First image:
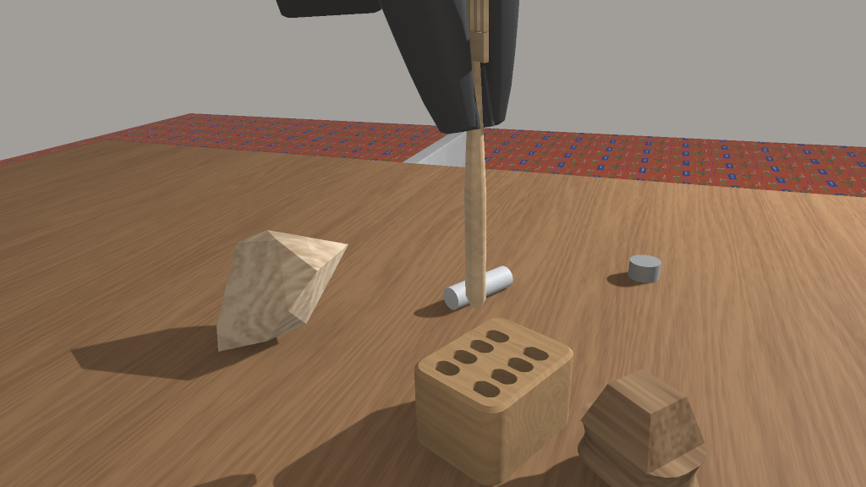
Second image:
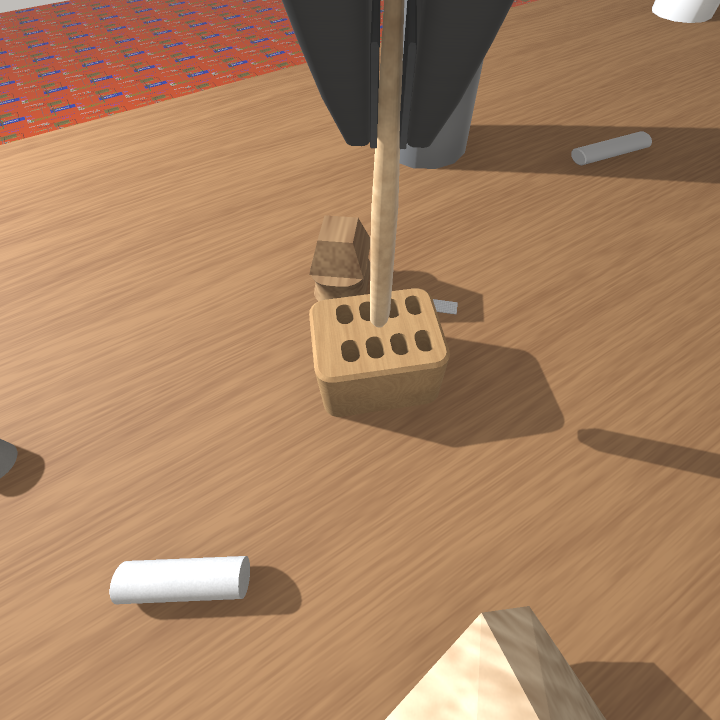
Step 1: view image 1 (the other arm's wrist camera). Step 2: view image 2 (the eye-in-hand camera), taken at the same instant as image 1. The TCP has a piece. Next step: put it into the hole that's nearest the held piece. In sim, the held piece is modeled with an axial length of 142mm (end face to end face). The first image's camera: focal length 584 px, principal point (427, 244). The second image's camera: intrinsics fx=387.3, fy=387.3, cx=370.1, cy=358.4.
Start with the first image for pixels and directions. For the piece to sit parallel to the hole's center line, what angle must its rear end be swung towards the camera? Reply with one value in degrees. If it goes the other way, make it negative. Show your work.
If it were straight, the piece would be seen about 61° from end-on
It's seen about 60° from end-on
Its rear end leans 61 - 60 = 1° towards the camera, so its bottom points away from the camera
So: -1
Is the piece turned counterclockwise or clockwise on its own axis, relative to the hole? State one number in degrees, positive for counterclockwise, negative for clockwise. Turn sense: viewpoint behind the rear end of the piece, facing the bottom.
-24
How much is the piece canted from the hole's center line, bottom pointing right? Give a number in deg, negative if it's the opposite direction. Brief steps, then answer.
Bottom at (475, 304)
50 mm back along its center line: (475, 197)
If it were straight, that would be at (475, 196)
The difference has a component of 0.6 px left
At about 2.46 px/mm, that's 0.6 / 2.46 = 0.2 mm
Its rear end leans asin(0.2 / 50) = 0° that way
So: 0
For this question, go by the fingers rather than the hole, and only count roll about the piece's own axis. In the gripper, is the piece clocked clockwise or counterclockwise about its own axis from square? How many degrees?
13° clockwise
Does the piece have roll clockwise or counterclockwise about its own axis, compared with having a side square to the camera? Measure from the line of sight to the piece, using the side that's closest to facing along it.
Counterclockwise
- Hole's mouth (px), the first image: (481, 346)
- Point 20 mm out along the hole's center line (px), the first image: (481, 307)
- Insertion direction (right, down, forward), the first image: [0.03, 0.92, 0.39]
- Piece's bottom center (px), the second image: (379, 321)
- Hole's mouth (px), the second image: (375, 347)
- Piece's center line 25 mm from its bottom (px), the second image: (381, 276)
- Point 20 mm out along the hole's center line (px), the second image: (375, 320)
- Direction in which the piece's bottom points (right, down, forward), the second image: [-0.01, 0.55, 0.84]
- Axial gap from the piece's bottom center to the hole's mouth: 21.6 mm
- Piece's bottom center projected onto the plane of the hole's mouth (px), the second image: (379, 350)
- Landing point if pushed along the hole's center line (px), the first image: (475, 346)
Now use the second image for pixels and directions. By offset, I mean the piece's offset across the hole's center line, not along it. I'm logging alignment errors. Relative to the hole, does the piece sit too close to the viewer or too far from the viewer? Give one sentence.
It sits too close to the viewer.
